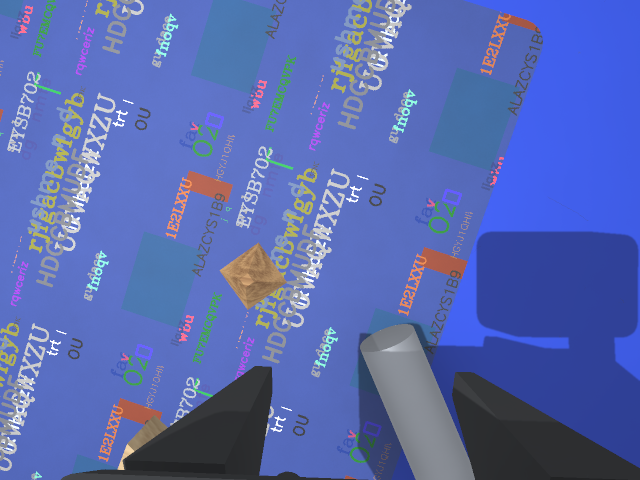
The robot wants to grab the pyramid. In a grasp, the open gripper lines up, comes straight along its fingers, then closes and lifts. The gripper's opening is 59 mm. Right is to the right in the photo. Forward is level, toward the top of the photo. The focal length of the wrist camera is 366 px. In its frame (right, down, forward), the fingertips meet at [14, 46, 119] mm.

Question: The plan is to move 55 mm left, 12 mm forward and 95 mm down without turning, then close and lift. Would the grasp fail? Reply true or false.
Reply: true
